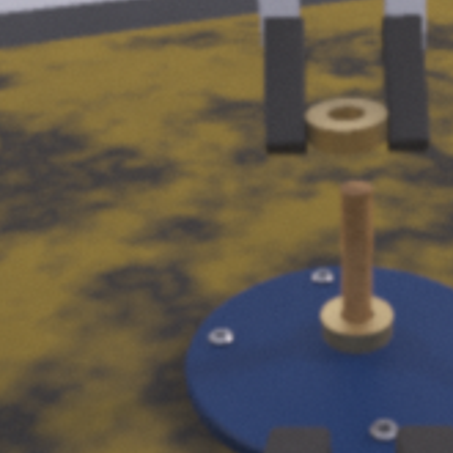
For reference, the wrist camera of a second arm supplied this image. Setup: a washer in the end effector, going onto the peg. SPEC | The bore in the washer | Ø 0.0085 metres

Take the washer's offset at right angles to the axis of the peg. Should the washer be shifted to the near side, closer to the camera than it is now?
Yes
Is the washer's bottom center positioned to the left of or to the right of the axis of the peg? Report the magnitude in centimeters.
0.19 cm left
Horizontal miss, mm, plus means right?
-1.9 mm
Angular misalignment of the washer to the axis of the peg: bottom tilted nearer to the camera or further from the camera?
further
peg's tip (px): (356, 187)
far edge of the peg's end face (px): (356, 181)
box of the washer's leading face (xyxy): [308, 122, 387, 155]
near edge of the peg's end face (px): (356, 194)
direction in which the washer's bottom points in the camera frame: [0.04, 0.84, 0.55]
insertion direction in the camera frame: [0.00, 0.87, 0.50]
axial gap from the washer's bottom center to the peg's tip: 1.07 cm
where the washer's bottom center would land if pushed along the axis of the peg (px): (348, 183)
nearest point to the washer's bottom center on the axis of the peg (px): (356, 142)
